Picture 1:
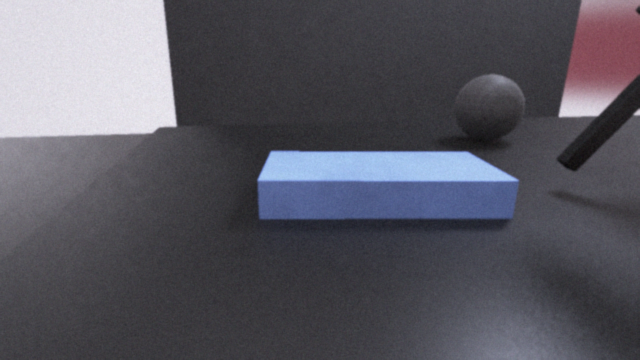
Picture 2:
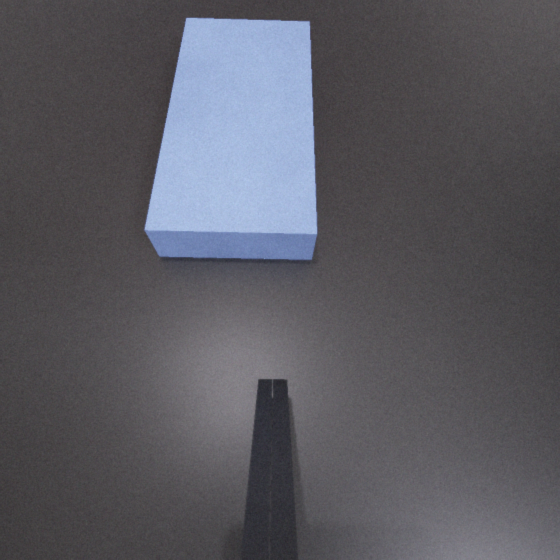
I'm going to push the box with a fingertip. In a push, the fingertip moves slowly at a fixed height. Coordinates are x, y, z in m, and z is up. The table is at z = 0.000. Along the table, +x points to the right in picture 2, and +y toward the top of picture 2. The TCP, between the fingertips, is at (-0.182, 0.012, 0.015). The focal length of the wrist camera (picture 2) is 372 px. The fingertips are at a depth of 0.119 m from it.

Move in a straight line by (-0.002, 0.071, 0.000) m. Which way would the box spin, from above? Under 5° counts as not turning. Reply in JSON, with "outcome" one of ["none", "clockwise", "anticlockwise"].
{"outcome": "none"}

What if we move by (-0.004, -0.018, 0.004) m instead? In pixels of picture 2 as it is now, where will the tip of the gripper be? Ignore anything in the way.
(257, 453)
